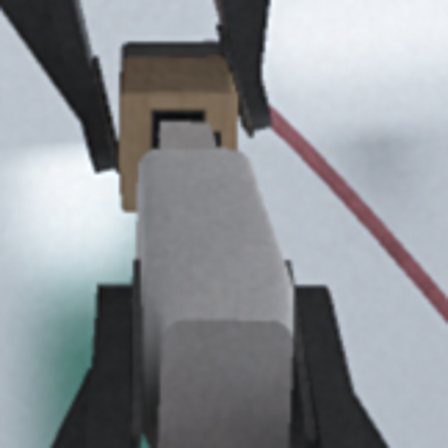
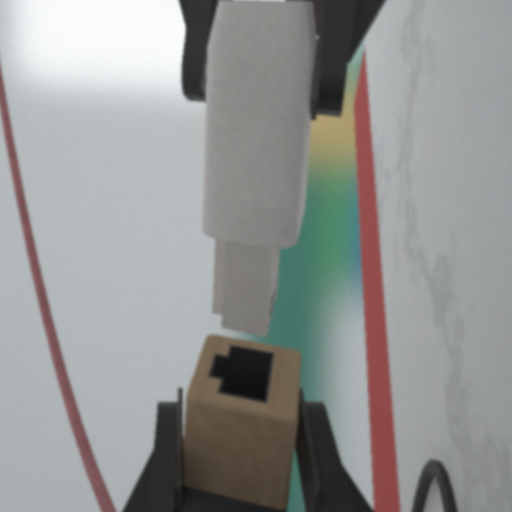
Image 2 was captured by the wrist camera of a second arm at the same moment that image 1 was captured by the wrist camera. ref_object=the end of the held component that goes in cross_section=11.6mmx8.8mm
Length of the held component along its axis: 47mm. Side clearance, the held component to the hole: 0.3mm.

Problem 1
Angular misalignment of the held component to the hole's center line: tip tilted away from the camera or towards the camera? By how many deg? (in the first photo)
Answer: 0°
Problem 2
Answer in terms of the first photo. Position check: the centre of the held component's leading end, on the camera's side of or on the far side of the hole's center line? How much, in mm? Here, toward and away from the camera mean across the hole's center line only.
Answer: Camera's side, 4.3 mm
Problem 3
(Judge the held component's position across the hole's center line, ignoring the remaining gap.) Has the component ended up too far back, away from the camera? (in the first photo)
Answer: No
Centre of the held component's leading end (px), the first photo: x=183, y=164
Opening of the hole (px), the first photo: x=178, y=153
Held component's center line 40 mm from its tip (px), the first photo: x=216, y=350
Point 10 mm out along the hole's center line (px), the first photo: x=182, y=184
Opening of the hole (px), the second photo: x=247, y=372
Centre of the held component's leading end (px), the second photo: x=250, y=311
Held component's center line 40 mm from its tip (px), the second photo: x=265, y=54
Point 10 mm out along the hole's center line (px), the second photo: x=252, y=318
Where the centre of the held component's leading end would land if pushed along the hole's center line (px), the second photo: x=243, y=389
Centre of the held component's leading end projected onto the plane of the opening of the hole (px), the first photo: x=178, y=123
